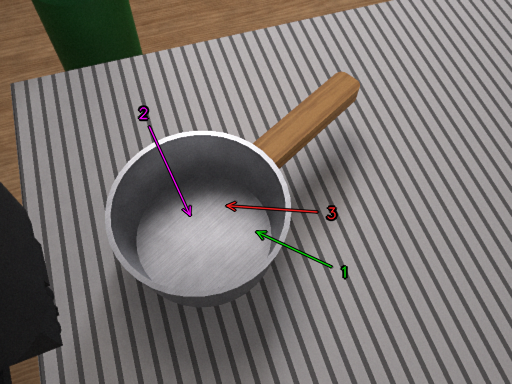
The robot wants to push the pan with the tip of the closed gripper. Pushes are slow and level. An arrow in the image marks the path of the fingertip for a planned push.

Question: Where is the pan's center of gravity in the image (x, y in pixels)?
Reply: [210, 218]
